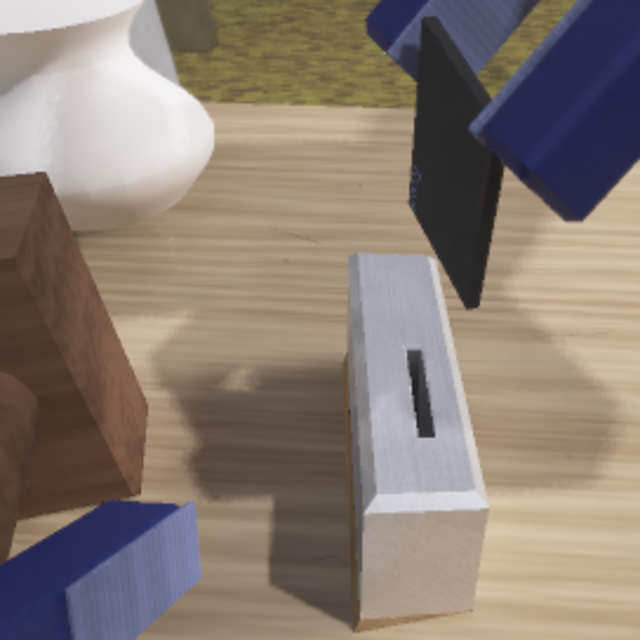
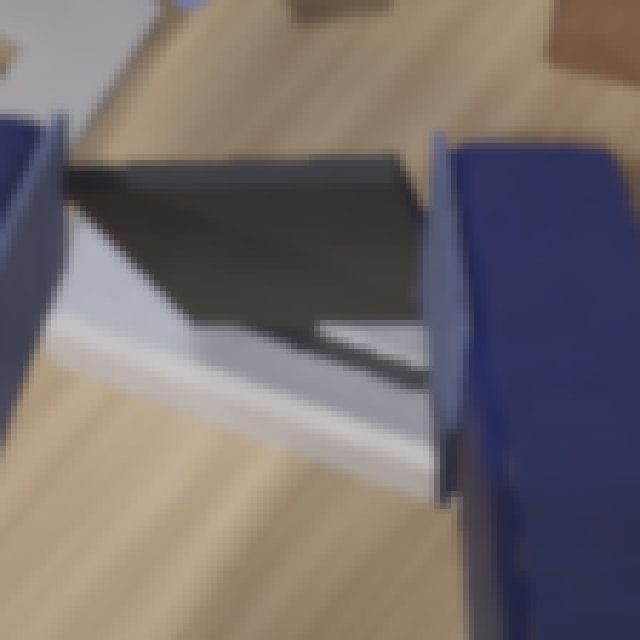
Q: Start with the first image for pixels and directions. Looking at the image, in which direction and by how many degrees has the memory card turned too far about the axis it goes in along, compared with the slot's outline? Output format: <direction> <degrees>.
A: counterclockwise 17
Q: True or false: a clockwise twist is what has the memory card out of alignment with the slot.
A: False
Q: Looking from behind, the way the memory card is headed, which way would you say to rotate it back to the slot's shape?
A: Clockwise.
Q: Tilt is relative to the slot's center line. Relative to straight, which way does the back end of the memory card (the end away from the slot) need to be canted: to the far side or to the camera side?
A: Far side
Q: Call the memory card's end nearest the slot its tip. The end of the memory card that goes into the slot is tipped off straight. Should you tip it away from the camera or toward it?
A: toward
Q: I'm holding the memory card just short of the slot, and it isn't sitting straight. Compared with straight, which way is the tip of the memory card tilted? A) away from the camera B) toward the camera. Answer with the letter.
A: A
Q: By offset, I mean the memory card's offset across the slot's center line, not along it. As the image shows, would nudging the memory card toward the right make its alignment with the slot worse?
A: Yes
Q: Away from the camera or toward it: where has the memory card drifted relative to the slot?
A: Away from it
